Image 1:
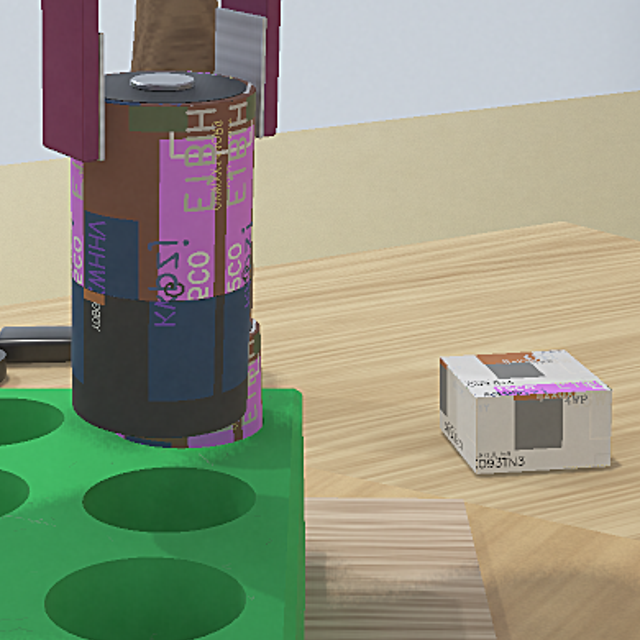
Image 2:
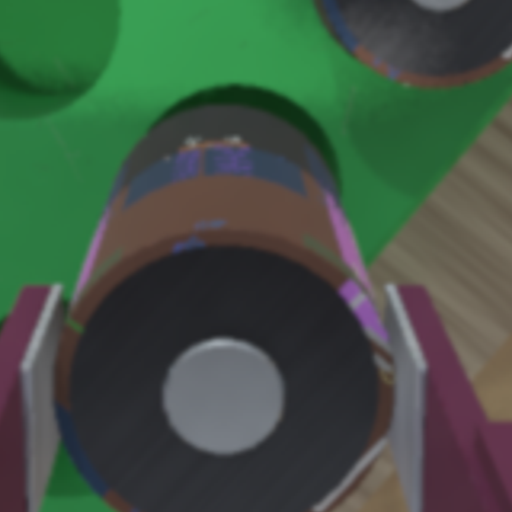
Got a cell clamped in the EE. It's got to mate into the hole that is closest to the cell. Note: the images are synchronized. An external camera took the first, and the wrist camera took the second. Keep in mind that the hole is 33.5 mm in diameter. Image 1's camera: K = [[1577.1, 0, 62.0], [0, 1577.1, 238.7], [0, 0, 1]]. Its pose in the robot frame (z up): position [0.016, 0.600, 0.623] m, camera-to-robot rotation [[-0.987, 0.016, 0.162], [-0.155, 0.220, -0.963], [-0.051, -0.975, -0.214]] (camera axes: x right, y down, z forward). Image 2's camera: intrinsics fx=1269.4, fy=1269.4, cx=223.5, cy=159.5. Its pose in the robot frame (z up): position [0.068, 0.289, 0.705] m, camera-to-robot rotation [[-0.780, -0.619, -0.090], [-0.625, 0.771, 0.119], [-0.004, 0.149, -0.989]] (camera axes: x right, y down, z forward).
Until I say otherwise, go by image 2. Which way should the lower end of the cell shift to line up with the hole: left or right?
right

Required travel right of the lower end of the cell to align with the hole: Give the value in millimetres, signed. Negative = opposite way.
2

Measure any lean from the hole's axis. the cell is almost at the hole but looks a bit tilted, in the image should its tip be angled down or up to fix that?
its tip should be angled down.
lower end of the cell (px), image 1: (159, 404)
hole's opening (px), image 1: (168, 498)
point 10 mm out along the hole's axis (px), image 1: (166, 448)
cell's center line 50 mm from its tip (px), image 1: (162, 146)
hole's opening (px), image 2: (235, 189)
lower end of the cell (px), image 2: (223, 218)
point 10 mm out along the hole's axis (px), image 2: (236, 201)
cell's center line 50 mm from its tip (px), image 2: (223, 350)
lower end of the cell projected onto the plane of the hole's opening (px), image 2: (224, 194)
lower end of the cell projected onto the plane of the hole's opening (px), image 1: (163, 501)
